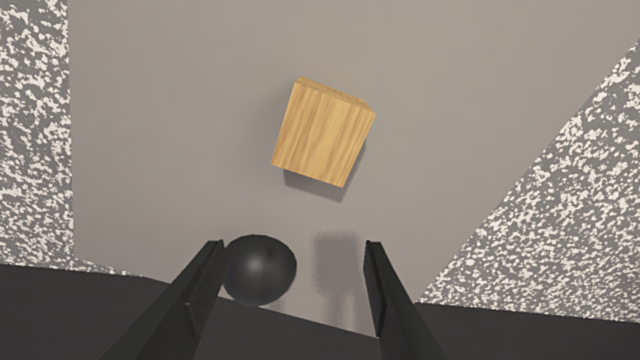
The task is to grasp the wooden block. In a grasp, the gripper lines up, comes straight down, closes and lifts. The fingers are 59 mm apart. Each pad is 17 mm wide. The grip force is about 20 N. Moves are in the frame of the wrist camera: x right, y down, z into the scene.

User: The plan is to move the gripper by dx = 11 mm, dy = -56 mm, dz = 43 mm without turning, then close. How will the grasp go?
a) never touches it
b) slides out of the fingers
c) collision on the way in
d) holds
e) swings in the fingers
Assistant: d

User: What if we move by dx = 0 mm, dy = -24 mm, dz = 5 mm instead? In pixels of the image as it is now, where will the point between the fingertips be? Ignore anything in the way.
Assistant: [296, 196]

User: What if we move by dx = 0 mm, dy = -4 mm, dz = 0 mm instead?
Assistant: [295, 245]
